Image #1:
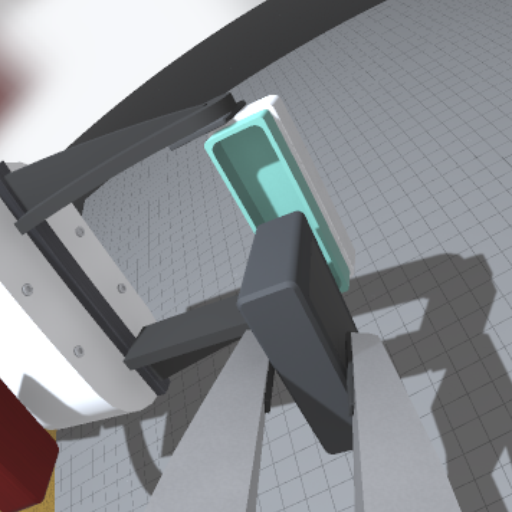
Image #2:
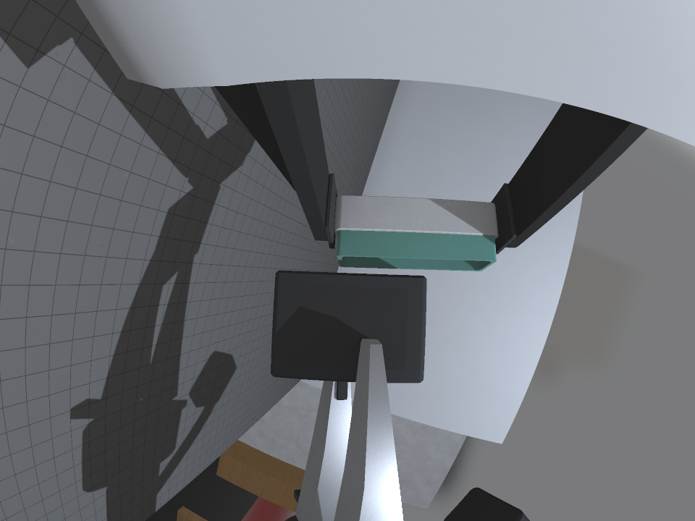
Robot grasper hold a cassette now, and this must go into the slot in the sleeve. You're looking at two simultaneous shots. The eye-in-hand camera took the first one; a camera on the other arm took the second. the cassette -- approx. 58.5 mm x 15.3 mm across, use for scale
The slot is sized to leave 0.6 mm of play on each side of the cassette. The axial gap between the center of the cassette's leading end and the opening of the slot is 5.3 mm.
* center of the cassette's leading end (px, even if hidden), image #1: [316, 294]
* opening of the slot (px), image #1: [280, 219]
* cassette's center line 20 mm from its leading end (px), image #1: [315, 332]
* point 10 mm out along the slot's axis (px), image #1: [275, 234]
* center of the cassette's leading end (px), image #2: [351, 275]
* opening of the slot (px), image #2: [416, 264]
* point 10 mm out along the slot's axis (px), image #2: [416, 288]
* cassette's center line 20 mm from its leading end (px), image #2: [349, 325]
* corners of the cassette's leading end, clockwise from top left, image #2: [277, 270], [424, 275], [418, 279], [284, 274]
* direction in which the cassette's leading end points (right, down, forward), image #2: [0.04, -0.98, 0.17]
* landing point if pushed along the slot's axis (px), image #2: [351, 262]
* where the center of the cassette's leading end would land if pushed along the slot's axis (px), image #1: [317, 285]

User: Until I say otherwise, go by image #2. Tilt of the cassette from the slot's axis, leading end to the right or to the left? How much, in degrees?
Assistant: 0°

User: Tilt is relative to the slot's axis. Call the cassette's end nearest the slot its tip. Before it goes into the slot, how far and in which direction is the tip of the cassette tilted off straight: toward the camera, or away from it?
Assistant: 4° toward the camera

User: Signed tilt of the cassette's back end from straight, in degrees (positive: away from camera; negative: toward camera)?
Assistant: +4°

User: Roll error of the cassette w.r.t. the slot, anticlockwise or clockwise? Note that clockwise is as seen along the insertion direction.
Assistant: clockwise

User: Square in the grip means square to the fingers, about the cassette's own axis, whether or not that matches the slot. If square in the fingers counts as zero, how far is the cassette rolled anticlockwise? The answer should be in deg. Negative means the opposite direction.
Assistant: 24
